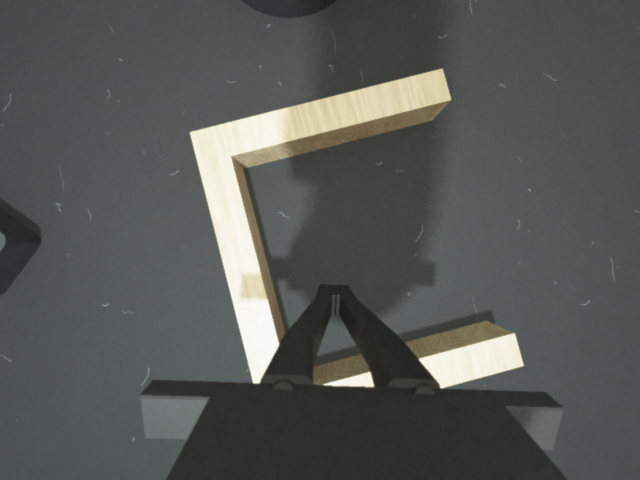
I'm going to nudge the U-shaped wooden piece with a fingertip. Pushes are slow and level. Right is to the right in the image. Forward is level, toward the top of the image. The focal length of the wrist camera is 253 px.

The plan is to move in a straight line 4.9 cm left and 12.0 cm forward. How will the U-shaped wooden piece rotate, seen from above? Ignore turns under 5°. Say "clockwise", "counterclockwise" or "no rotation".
no rotation
